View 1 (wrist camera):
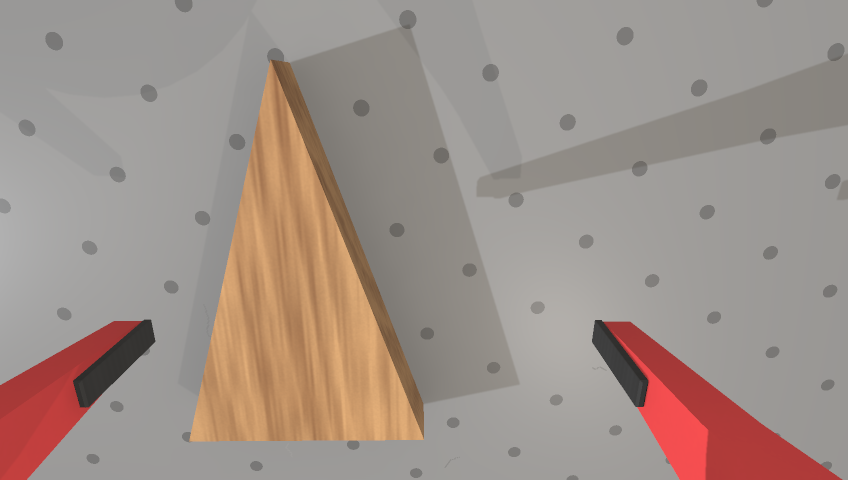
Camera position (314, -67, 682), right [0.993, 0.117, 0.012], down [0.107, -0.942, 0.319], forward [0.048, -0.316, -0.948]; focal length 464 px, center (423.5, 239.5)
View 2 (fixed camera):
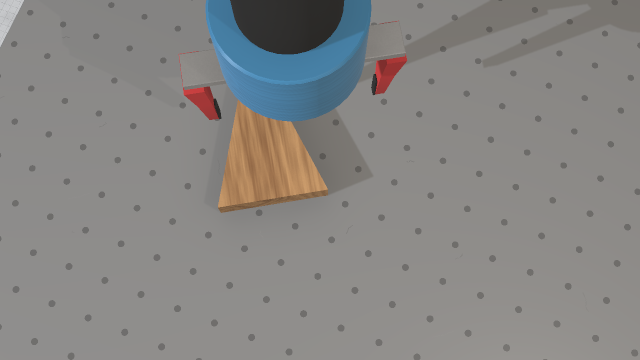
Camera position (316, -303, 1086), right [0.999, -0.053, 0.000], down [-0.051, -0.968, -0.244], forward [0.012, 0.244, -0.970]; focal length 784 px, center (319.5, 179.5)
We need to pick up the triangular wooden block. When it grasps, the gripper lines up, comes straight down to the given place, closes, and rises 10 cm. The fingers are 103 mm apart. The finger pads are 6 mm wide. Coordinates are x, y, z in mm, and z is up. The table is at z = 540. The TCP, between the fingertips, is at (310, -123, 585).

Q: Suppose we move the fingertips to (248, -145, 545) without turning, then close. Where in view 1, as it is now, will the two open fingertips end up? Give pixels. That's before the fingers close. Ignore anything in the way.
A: (28, 308) and (347, 309)

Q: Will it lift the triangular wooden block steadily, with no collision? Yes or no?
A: No
